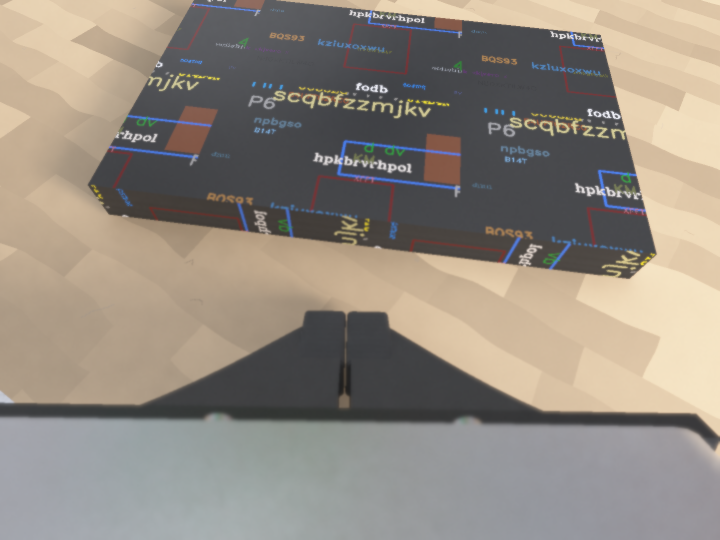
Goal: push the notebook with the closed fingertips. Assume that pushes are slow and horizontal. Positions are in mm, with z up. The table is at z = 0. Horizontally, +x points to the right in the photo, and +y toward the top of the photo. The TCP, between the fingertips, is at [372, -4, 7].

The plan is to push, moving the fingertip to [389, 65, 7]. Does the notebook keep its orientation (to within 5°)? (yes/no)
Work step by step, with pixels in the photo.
The push goes from [346, 326] to [402, 128].
In the photo, it goes mostly up.
The center of mass is at [382, 114].
The push's line passes right of the center of mass.
Pushing up, right of the center of mass, turns it counterclockwise.
Answer: no

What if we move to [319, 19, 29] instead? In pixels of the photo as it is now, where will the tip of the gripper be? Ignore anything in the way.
[115, 187]

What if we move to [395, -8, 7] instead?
[443, 340]
